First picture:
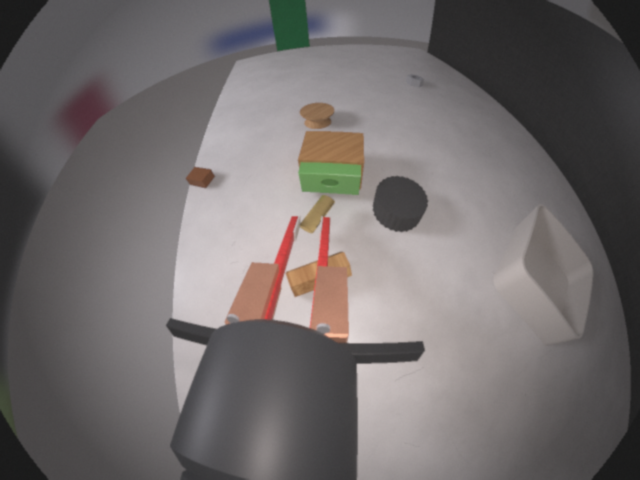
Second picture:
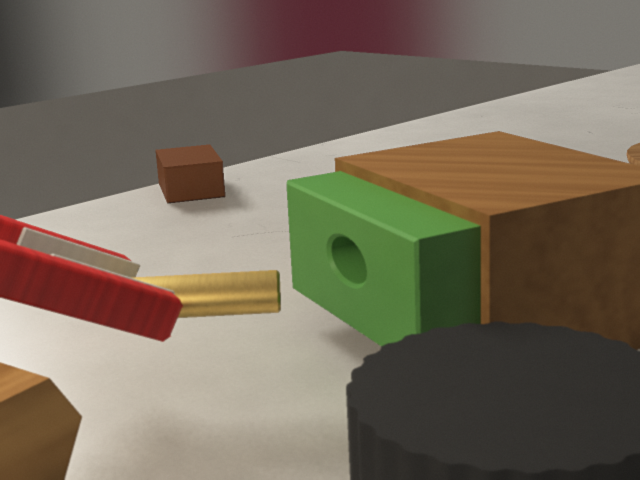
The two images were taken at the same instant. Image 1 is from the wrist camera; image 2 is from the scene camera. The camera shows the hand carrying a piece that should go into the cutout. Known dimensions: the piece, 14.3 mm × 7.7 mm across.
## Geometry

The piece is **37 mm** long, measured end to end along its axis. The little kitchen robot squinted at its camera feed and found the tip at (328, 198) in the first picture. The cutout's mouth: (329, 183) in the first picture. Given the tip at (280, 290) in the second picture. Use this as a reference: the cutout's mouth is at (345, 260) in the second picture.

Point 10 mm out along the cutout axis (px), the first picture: (328, 191)
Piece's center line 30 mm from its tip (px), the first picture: (310, 222)
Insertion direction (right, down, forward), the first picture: [0.12, -0.88, 0.46]
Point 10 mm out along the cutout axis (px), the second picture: (304, 269)
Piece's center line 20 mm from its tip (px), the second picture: (183, 295)
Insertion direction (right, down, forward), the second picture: [0.89, -0.18, 0.43]
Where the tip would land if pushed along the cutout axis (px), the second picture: (346, 275)
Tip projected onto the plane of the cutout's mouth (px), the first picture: (330, 185)

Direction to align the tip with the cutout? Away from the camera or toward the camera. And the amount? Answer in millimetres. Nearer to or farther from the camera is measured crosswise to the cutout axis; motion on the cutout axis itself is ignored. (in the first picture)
Toward, 3 mm

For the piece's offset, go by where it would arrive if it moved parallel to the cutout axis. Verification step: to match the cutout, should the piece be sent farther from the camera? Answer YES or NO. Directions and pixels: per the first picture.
NO

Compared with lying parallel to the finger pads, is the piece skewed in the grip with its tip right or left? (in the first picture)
Right

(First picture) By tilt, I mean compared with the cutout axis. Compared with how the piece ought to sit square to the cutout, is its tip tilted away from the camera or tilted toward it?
Toward it

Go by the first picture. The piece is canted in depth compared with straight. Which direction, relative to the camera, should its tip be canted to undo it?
Away from the camera

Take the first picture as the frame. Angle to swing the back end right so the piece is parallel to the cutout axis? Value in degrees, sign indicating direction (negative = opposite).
24.8

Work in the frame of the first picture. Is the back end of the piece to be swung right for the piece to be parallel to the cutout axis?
Yes

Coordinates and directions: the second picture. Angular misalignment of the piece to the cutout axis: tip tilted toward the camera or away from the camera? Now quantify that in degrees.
Toward, 23.2 deg

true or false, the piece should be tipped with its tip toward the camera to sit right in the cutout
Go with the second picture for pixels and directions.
false

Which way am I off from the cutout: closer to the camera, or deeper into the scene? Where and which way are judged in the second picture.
Deeper into the scene.

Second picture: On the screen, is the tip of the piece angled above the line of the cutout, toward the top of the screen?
No
